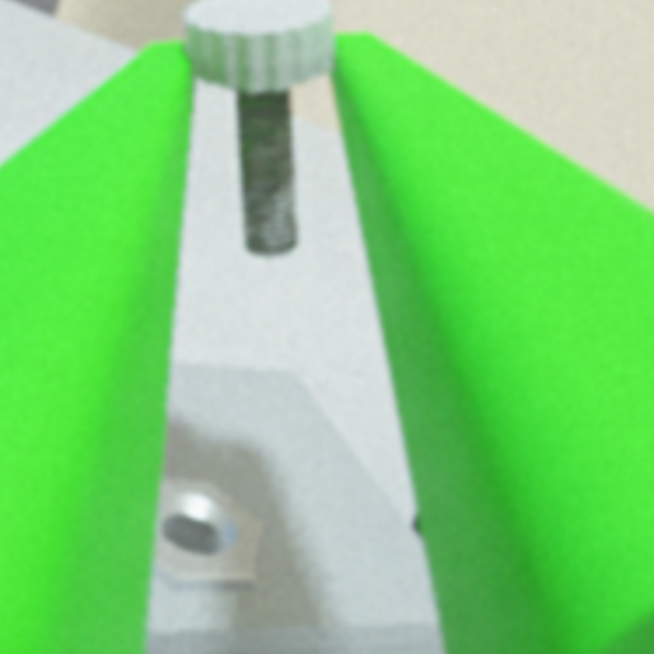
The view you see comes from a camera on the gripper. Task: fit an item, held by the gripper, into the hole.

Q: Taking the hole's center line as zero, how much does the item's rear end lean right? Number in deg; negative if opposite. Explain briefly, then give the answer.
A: Tip at [271, 245]
30 mm back along its center line: [259, 33]
If it were straight, that would be at [329, 30]
The difference has a component of 64.8 px left
At about 7.57 px/mm, that's 64.8 / 7.57 = 8.6 mm
Its rear end leans asin(8.6 / 30) = 17° that way, so its tip points right
Final answer: -17
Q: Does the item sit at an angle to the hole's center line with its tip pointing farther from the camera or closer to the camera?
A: farther
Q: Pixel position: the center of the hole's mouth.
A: [194, 523]
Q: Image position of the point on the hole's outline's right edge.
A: [225, 534]
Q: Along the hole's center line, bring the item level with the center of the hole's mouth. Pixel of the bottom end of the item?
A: [193, 530]
